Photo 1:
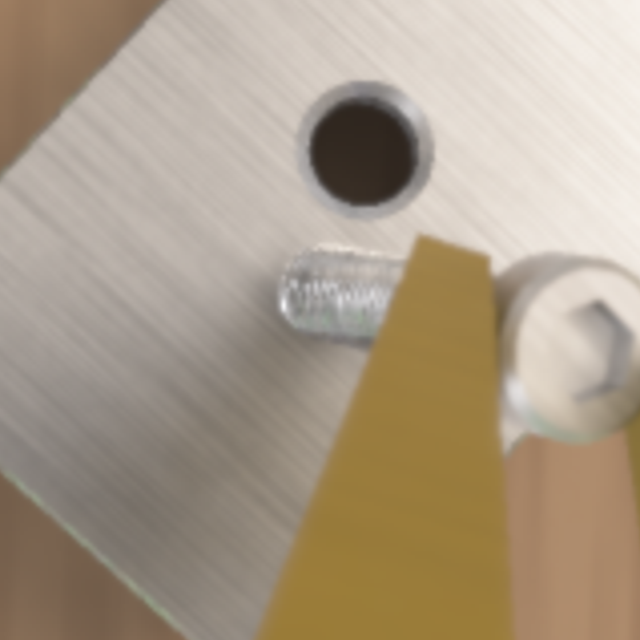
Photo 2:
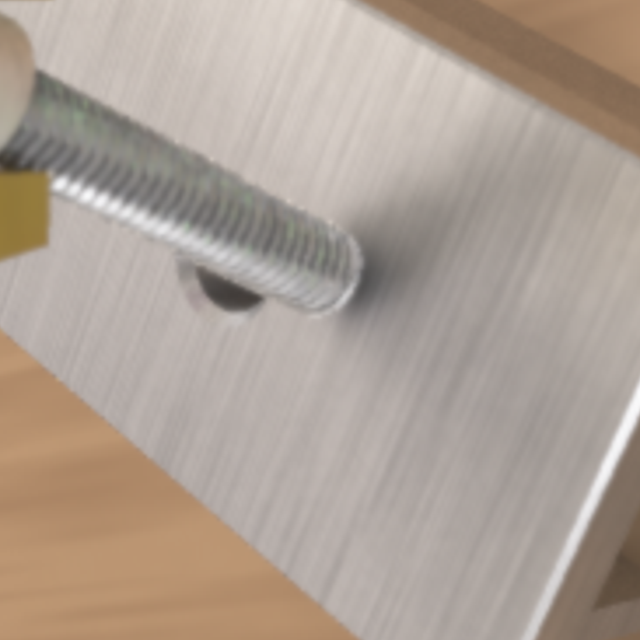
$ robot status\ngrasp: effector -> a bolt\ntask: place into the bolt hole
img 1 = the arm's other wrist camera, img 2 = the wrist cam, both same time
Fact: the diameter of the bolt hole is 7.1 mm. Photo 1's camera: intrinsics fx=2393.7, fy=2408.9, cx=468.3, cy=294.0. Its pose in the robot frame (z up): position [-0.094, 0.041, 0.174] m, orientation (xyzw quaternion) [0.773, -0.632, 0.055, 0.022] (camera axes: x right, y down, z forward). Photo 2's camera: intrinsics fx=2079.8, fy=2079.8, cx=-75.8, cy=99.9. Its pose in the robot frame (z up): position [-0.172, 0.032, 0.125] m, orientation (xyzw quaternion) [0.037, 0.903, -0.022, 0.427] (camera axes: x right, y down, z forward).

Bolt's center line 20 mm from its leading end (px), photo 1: [454, 320]
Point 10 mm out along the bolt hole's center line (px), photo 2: [116, 266]
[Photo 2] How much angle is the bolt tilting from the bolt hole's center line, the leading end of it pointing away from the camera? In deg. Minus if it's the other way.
3.6
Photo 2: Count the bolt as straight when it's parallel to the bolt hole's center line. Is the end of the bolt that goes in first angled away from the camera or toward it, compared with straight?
away
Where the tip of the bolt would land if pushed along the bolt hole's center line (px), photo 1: [320, 291]
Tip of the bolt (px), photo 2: [324, 272]
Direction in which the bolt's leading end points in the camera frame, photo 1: [-0.42, -0.08, 0.90]
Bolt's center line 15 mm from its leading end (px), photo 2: [171, 195]
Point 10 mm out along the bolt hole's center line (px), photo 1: [376, 134]
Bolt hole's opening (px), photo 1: [365, 150]
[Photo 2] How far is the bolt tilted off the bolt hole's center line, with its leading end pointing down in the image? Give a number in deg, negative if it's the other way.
19.6
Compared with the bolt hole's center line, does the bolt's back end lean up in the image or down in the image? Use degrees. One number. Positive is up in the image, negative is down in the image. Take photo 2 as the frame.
19.6
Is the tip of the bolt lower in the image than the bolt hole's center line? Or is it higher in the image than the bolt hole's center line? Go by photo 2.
Lower
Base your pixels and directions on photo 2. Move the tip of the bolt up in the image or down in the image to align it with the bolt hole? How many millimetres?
1.2 mm up
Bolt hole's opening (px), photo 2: [224, 259]
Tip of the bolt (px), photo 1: [321, 290]
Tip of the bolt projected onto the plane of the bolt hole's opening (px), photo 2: [335, 271]
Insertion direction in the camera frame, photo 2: [0.77, 0.01, 0.63]
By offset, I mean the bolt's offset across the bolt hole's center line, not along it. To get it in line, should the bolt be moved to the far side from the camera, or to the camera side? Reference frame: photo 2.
To the far side from the camera, 9.3 mm.
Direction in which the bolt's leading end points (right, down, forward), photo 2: [0.71, 0.35, 0.61]
